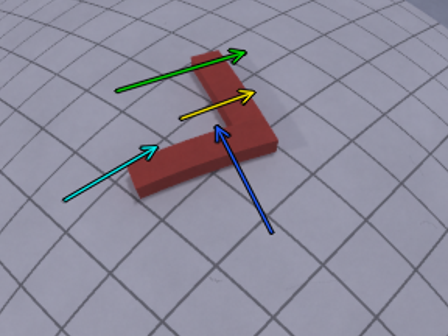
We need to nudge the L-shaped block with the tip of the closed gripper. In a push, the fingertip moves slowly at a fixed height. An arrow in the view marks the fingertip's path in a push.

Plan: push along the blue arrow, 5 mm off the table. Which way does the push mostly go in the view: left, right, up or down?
up

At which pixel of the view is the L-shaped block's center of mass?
(213, 122)

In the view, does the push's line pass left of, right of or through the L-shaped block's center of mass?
Through it

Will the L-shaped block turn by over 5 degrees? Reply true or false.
false
